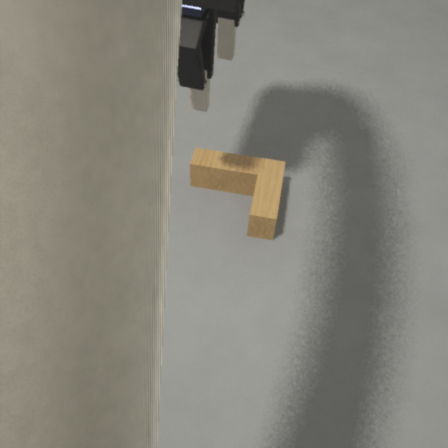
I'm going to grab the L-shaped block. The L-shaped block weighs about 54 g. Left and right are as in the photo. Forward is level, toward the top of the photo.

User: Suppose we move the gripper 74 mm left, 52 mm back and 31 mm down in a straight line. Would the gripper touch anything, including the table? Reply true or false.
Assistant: false
